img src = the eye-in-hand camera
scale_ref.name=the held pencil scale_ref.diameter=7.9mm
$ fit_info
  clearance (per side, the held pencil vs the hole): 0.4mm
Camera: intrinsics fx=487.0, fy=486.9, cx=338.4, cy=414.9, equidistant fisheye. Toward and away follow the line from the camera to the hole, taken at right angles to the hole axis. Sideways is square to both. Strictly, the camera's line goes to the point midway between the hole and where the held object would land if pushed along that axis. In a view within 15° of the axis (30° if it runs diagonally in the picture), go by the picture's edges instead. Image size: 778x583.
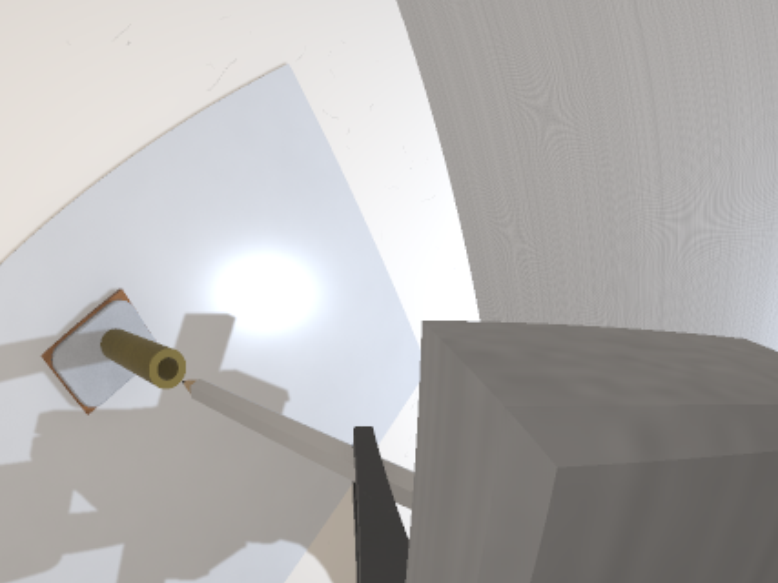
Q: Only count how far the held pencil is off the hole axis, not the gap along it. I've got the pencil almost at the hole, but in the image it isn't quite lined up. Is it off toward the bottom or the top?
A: bottom
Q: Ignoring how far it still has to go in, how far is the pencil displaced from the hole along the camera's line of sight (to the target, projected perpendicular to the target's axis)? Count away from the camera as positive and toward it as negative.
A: +2 mm
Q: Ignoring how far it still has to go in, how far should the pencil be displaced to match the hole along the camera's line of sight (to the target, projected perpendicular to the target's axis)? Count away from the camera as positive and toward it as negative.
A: -2 mm
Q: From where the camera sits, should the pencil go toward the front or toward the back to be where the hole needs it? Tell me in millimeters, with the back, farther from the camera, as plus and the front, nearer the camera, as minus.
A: -2 mm
